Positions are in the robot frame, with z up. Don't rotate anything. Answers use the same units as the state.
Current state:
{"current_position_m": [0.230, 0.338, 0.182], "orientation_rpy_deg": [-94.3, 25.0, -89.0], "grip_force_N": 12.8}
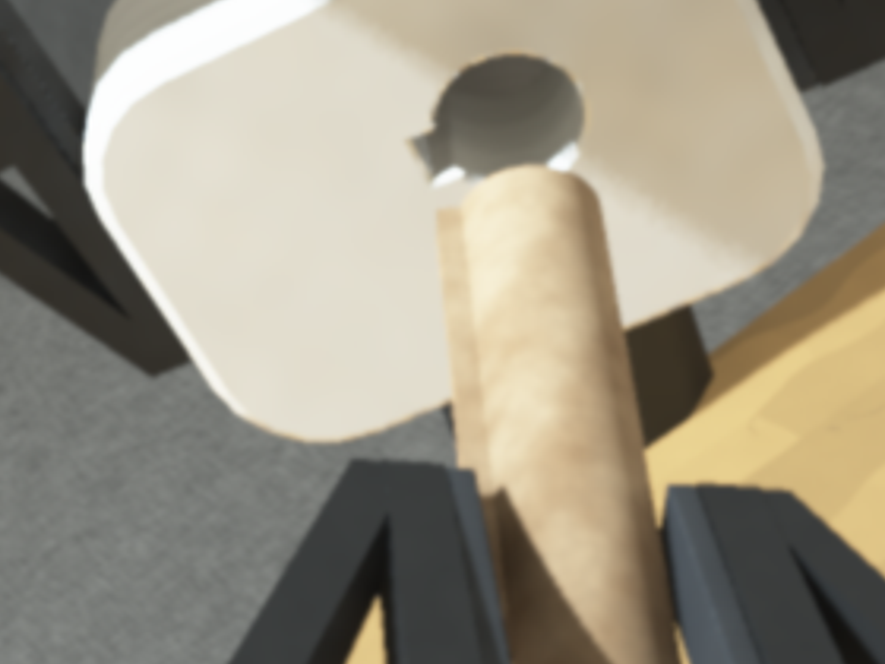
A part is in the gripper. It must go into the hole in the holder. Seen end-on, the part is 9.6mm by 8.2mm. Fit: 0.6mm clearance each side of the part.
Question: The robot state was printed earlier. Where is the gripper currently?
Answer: [0.230, 0.338, 0.182]

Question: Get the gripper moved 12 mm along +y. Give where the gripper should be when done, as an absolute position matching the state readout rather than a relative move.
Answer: [0.230, 0.350, 0.182]
